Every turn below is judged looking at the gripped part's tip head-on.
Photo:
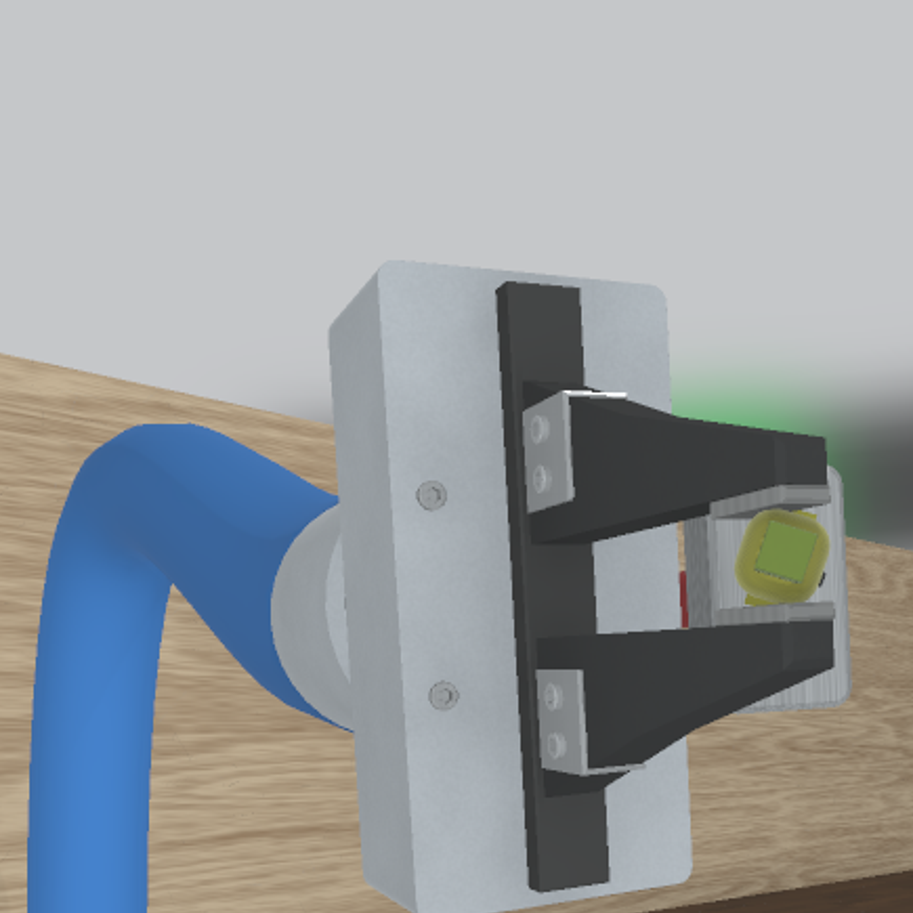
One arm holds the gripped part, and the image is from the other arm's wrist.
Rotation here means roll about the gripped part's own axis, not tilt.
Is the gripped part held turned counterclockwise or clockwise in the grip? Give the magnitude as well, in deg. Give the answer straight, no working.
21 degrees clockwise
